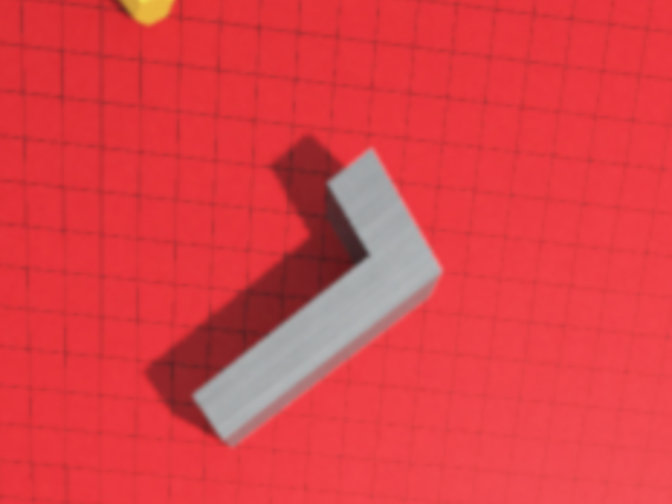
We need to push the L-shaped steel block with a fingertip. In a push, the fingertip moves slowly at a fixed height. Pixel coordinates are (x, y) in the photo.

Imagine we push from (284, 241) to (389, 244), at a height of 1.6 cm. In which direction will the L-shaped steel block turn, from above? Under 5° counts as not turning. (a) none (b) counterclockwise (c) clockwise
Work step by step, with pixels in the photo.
In the photo, it goes mostly right.
The center of mass is at (326, 318).
The push's line passes above the center of mass.
Pushing right, above the center of mass, turns it clockwise.
Answer: c
